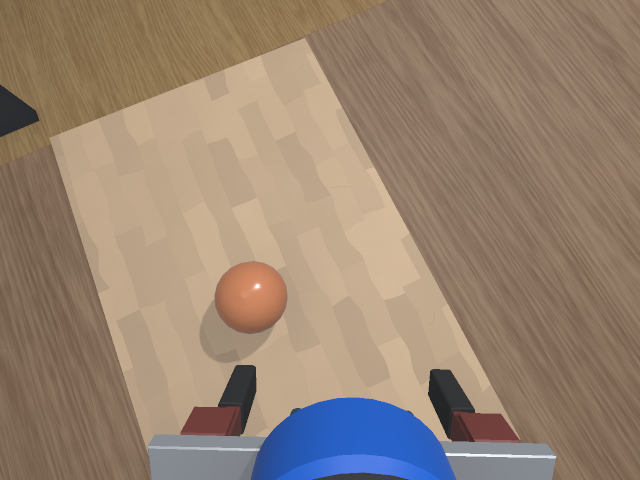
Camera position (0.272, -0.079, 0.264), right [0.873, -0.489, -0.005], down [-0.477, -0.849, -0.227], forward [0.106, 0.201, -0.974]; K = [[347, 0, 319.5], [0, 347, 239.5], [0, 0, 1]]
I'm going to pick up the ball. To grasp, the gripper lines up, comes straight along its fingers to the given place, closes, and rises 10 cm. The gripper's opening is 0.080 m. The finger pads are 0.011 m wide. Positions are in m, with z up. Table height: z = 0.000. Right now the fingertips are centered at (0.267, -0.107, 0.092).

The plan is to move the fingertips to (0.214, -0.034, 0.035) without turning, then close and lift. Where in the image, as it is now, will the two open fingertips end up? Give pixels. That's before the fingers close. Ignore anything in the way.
(150, 302) and (272, 305)

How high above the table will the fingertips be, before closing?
0.035 m

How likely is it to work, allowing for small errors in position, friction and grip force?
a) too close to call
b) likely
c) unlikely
c

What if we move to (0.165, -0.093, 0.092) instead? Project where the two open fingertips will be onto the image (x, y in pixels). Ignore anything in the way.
(36, 468) and (216, 472)

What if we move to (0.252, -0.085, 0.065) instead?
(223, 347) and (369, 350)

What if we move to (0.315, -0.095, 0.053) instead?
(331, 307) and (466, 310)

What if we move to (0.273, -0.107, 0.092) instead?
(268, 371) and (440, 375)
